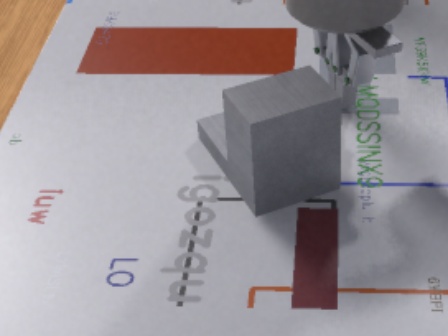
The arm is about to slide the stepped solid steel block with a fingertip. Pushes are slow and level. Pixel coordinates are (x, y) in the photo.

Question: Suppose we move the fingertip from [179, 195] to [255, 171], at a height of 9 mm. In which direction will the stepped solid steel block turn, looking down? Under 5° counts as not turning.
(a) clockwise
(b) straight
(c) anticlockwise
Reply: b
